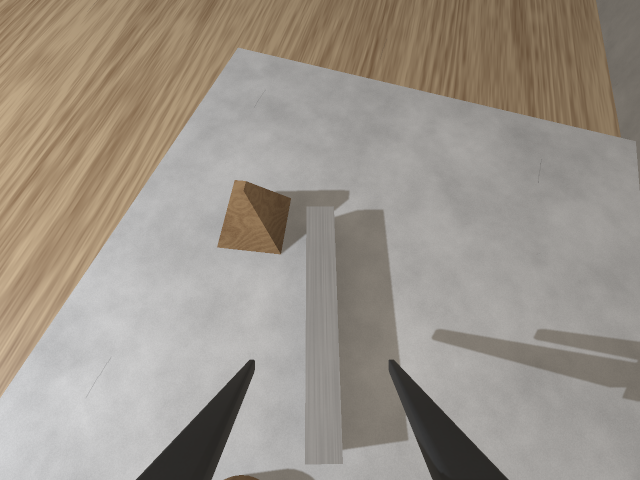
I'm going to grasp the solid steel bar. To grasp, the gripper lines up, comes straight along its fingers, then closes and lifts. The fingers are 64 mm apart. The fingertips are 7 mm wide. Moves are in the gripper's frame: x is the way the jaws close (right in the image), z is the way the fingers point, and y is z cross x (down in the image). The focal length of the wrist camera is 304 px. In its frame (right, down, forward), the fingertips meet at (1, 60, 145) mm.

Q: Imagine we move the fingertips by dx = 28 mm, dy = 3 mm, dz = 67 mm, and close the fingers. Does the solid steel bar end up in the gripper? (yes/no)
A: no

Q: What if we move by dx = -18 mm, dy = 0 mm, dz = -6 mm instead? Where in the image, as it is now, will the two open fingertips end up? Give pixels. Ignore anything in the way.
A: (211, 372) and (351, 372)

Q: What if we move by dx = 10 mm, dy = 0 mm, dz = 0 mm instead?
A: (275, 364) and (409, 364)

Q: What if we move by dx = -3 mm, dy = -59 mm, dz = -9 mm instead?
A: (239, 246) and (388, 246)

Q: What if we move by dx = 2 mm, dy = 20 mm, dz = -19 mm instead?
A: (251, 432) and (402, 432)

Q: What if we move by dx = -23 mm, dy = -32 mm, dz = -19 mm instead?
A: (187, 314) and (344, 314)

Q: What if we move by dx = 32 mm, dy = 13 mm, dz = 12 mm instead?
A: (321, 376) and (443, 376)

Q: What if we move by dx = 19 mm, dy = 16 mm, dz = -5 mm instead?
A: (294, 402) and (430, 402)

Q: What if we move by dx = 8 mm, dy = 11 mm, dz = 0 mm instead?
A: (271, 386) and (403, 386)
